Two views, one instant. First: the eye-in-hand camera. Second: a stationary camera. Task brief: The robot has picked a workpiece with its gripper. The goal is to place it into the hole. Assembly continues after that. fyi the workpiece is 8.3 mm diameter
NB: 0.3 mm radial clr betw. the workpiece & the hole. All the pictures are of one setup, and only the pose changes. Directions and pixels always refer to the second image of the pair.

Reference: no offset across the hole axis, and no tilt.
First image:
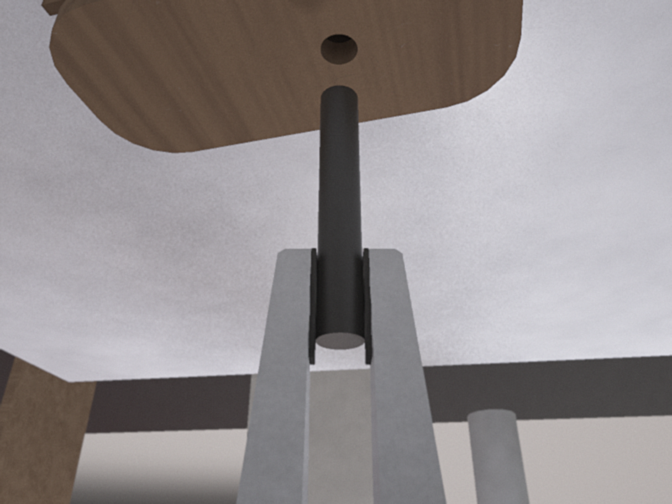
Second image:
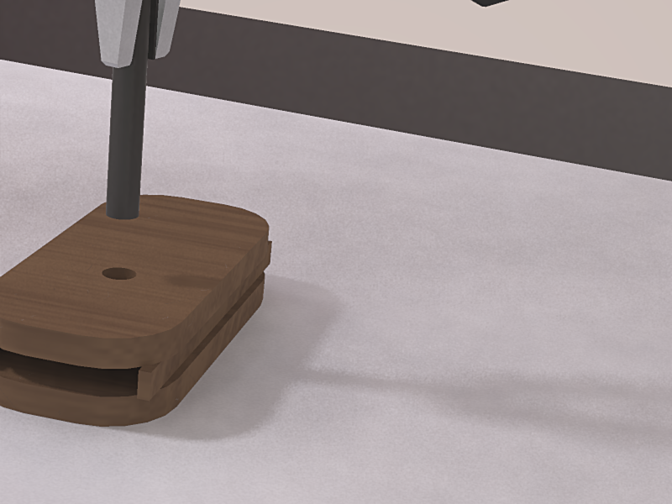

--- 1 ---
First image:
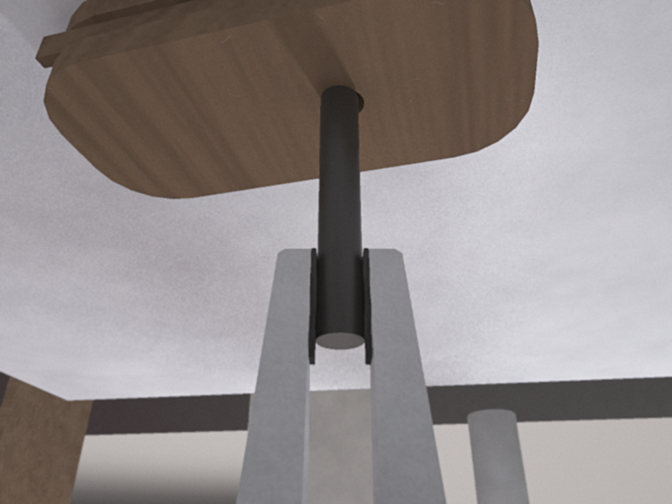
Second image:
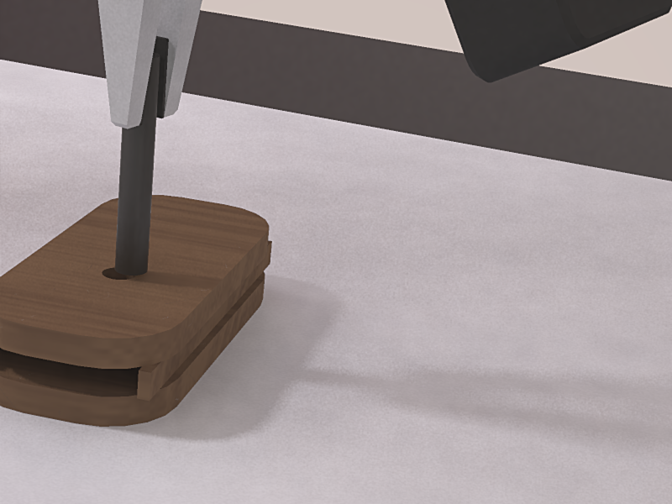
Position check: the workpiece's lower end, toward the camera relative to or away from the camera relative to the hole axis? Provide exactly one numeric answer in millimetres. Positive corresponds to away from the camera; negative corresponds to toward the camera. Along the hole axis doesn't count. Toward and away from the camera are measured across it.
0

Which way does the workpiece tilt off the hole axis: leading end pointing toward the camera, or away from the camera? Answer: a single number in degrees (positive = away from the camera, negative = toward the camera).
0

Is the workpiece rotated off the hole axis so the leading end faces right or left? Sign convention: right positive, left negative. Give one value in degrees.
0

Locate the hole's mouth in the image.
(119, 273)

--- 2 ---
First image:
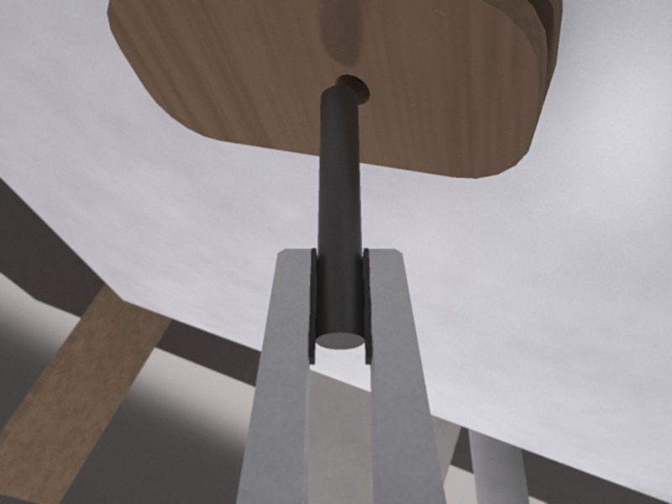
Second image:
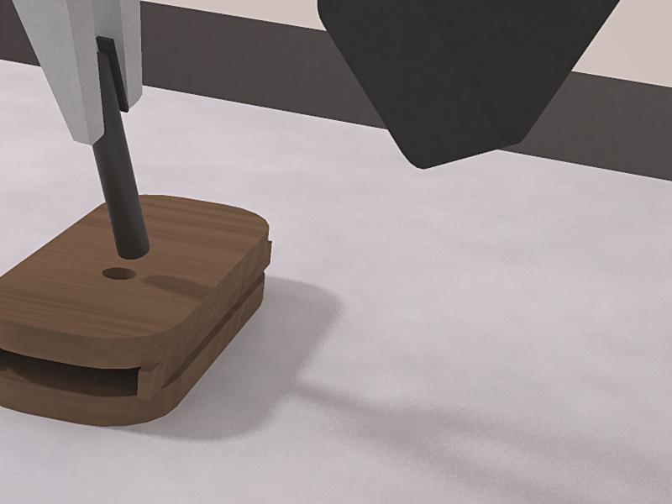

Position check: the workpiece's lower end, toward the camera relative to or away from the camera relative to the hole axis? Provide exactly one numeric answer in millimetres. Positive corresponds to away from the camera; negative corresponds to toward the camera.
-2

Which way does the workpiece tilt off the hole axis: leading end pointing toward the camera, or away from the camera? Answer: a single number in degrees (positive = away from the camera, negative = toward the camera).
19

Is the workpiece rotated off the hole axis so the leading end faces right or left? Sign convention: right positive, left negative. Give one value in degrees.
13

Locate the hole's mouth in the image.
(119, 273)

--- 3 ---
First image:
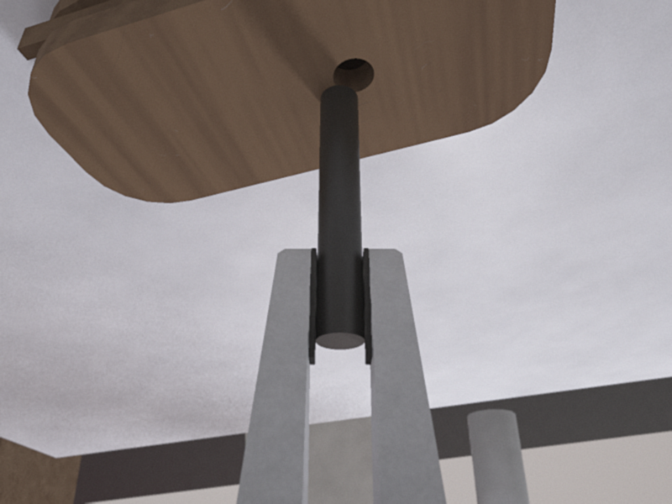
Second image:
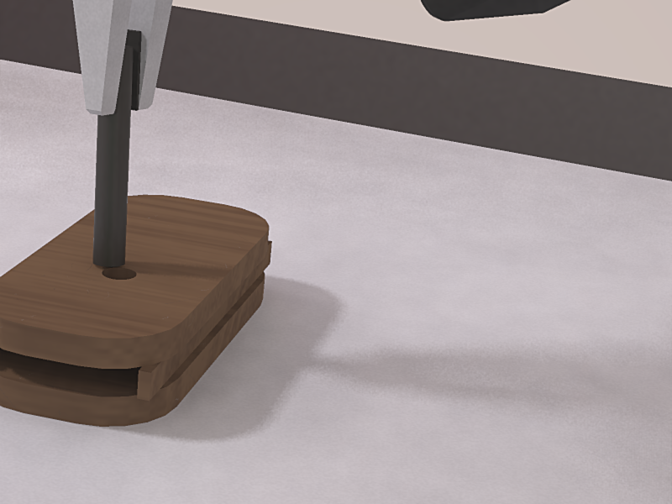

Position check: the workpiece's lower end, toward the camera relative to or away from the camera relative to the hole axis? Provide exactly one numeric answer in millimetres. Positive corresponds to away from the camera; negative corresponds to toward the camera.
6

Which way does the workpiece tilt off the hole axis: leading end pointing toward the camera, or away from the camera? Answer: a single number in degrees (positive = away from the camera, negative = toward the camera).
-6

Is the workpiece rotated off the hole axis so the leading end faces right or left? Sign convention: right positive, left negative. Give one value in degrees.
1

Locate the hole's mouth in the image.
(119, 273)
